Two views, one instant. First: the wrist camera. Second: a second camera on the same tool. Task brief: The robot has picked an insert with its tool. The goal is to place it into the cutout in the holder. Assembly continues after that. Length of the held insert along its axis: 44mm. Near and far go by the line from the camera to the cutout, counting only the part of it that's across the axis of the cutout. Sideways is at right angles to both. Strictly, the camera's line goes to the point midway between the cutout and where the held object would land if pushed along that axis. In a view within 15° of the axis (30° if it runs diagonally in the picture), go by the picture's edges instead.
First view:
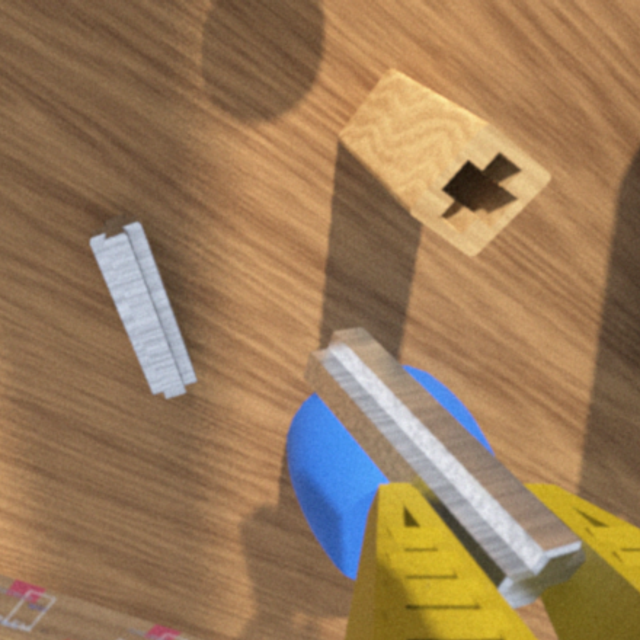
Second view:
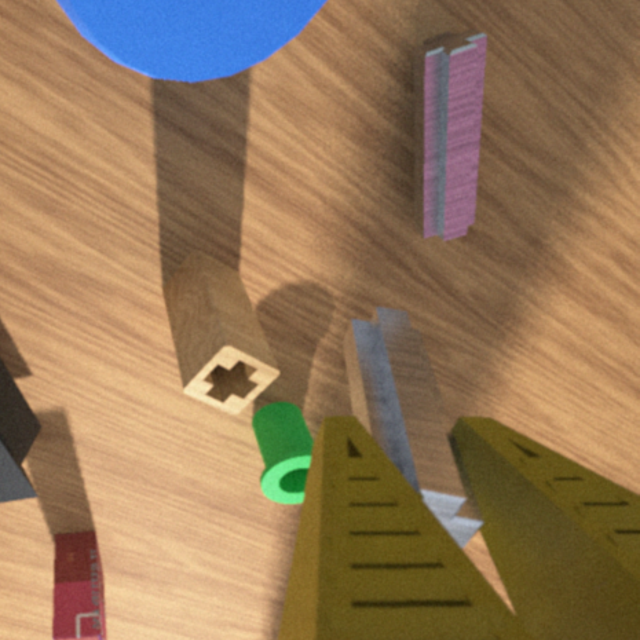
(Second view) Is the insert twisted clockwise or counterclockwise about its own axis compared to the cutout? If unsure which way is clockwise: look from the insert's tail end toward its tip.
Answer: counterclockwise

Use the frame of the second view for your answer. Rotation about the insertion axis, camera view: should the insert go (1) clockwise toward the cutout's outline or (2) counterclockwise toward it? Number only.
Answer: 1

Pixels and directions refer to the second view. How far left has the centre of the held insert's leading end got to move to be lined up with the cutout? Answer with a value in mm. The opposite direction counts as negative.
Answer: 29.1

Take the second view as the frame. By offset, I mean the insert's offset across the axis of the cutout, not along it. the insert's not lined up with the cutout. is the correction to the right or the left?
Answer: to the left

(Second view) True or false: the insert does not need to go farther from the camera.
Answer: False

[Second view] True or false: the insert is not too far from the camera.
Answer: True

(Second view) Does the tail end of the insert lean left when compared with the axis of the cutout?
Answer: yes

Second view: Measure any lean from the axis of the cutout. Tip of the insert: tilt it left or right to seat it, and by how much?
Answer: Left by 12°

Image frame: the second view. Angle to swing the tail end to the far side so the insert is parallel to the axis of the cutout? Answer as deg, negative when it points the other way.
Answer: 11

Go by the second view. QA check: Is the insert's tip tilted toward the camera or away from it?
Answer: The tip is tilted 11° away from the camera.
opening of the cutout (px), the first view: (479, 194)
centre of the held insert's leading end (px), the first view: (336, 357)
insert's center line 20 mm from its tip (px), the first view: (412, 440)
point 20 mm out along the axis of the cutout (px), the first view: (550, 249)
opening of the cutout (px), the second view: (230, 382)
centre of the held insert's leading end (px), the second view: (379, 334)
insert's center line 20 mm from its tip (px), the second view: (396, 405)
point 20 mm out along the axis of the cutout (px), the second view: (252, 452)
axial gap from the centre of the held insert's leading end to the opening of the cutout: 11.7 mm
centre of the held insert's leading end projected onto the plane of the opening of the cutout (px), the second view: (356, 297)
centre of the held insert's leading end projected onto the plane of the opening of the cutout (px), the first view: (317, 320)

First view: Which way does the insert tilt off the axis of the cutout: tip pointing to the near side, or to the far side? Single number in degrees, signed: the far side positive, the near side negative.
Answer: -14

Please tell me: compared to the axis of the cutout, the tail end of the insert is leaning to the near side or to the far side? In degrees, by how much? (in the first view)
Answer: 14° to the far side
